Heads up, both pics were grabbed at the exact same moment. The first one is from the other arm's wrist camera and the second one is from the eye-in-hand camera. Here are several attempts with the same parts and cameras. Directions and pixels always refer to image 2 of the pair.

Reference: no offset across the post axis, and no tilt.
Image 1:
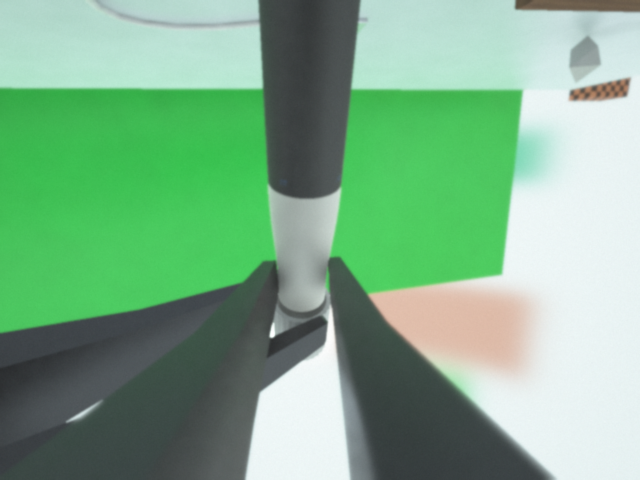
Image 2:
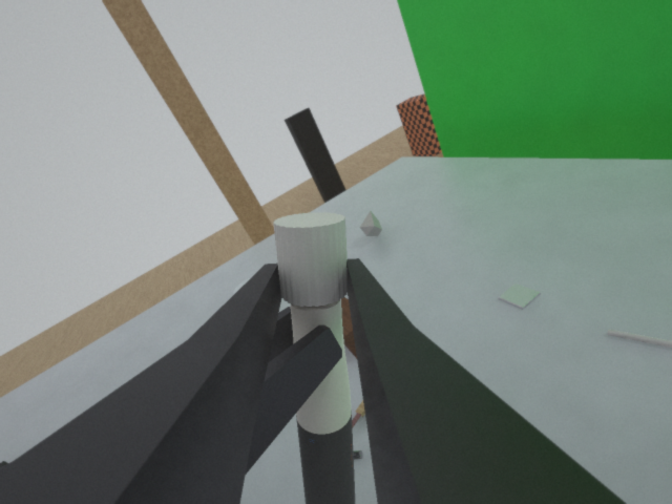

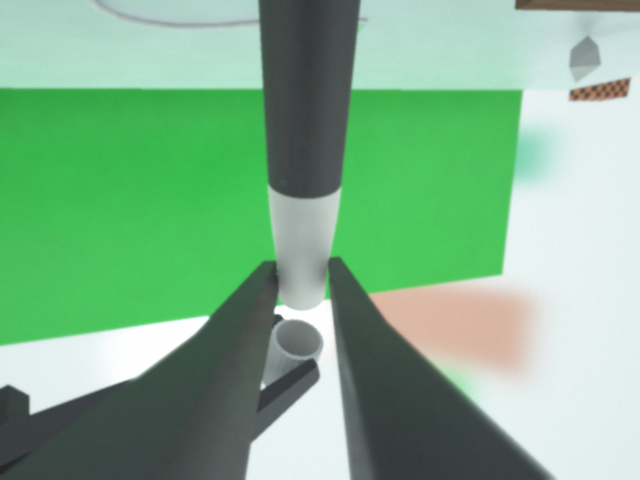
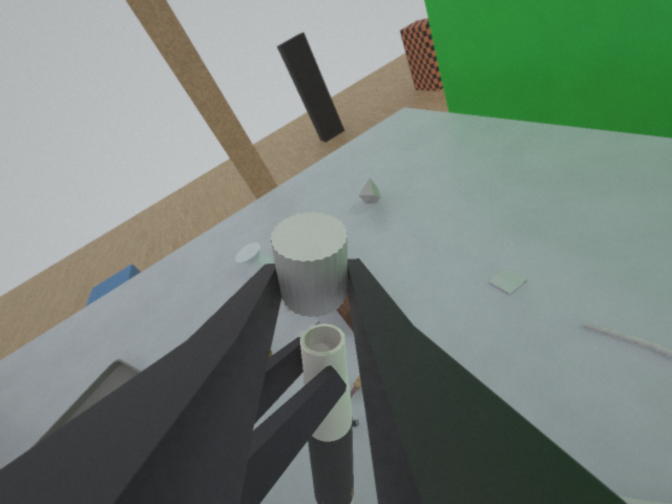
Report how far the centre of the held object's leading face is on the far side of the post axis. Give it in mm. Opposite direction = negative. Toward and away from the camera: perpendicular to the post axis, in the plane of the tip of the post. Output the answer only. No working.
-2
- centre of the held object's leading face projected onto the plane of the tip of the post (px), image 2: (318, 342)
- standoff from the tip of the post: 24 mm

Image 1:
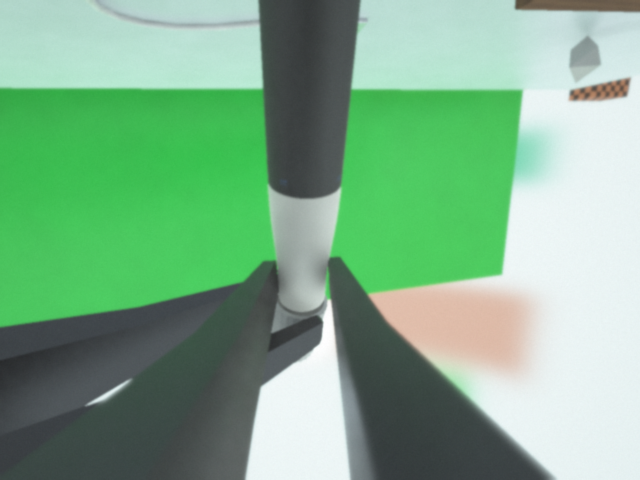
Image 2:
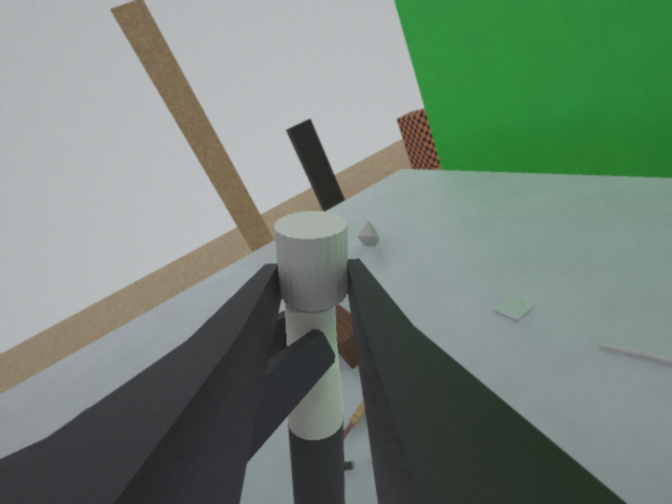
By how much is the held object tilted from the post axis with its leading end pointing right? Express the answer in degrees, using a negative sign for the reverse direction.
0
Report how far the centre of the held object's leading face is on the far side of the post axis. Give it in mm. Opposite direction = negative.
0
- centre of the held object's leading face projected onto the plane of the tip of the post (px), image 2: (314, 301)
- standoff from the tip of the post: 4 mm

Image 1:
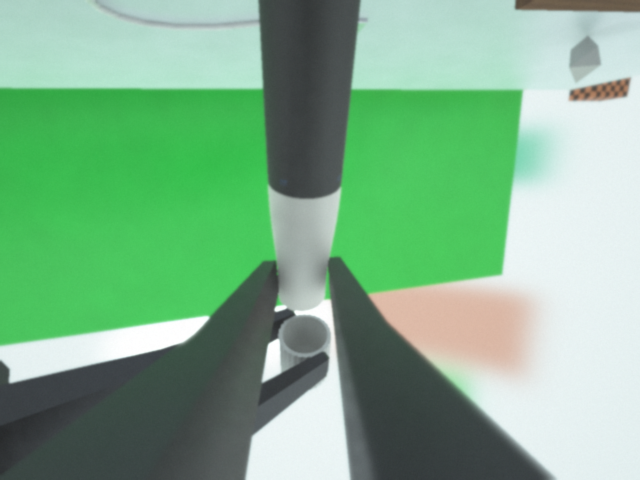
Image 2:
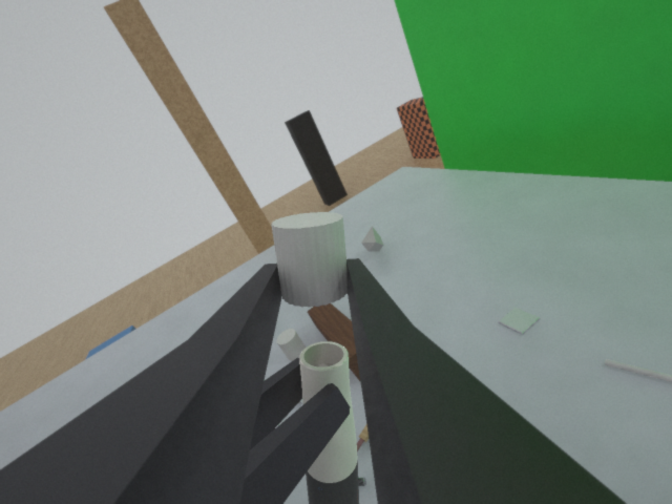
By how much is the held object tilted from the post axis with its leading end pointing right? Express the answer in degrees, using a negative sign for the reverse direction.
2
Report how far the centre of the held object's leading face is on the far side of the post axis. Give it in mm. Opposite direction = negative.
1
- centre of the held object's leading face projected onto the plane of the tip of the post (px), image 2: (320, 352)
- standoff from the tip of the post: 25 mm
